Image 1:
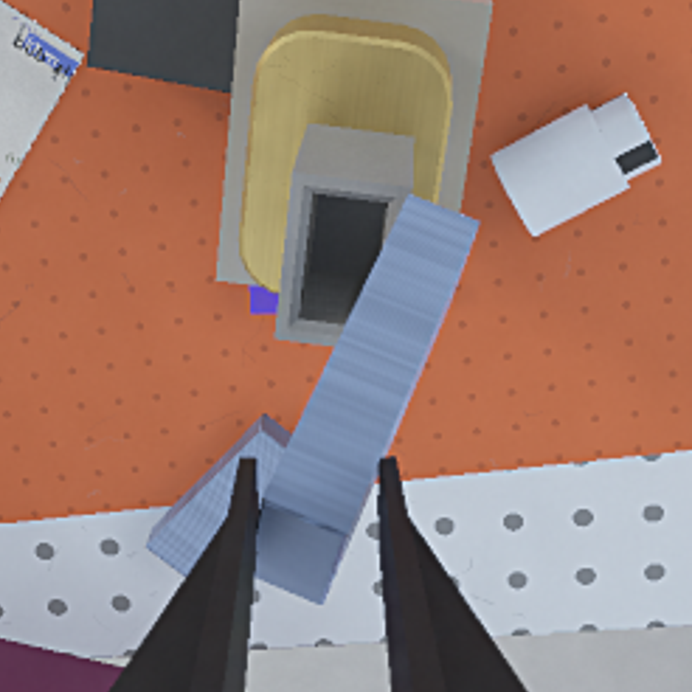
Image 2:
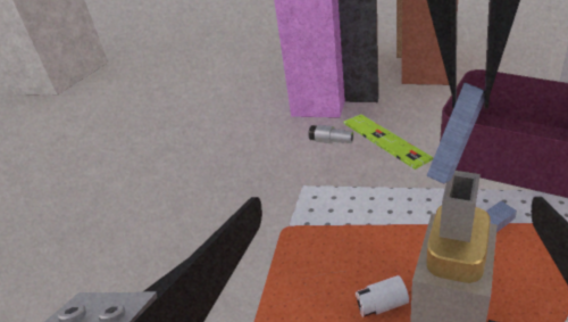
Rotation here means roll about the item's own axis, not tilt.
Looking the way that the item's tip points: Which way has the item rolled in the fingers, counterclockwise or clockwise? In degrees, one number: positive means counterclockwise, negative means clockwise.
-8.4

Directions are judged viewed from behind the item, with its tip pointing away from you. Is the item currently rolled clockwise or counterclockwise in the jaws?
clockwise
